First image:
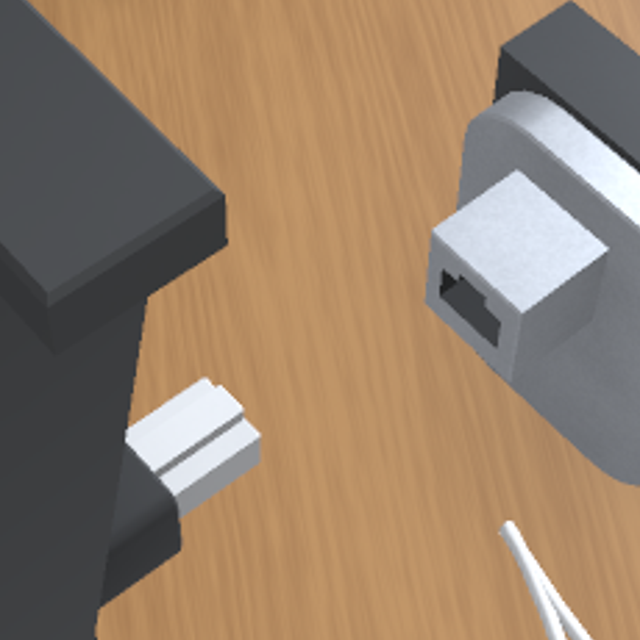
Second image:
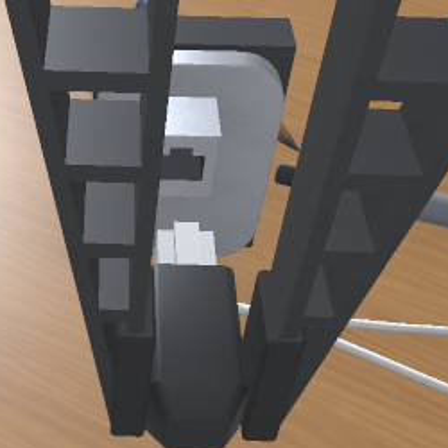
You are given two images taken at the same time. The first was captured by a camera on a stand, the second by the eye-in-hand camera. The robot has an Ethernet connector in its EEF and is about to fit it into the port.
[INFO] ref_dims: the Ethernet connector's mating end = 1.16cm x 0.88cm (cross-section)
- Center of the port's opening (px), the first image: [469, 308]
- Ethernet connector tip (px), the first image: [233, 418]
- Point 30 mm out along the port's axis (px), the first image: [309, 425]
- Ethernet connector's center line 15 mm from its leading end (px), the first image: [141, 482]
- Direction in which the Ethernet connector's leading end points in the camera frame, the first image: [0.76, -0.54, 0.36]
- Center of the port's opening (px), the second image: [179, 168]
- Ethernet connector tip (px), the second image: [183, 242]
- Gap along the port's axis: 41.0 mm
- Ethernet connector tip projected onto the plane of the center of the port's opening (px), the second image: [174, 129]
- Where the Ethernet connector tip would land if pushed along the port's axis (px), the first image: [464, 254]

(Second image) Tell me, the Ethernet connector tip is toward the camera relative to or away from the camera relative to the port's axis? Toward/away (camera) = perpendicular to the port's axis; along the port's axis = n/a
Toward

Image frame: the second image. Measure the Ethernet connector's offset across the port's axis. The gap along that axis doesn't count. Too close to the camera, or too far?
Too close.

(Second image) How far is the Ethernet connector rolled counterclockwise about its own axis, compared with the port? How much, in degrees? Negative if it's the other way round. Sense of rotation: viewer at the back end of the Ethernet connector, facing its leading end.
0.0

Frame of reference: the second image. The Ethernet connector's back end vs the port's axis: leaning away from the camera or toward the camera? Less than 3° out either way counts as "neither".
neither

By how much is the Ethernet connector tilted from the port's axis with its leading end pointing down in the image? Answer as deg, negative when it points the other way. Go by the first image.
1.0
